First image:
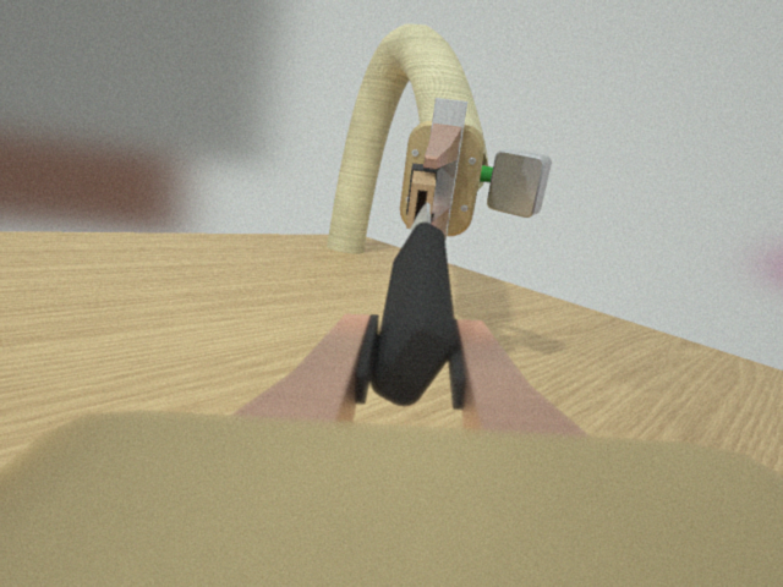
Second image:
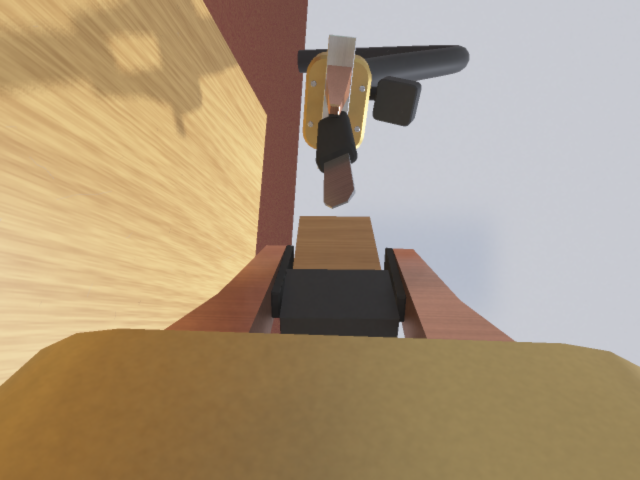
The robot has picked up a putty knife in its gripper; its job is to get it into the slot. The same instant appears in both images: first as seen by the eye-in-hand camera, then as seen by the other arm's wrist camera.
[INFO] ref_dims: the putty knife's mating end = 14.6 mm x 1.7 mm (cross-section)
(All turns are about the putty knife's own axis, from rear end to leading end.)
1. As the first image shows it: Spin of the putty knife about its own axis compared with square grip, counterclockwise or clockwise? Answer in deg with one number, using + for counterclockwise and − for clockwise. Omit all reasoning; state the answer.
-29
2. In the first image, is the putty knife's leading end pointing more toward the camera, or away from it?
Away
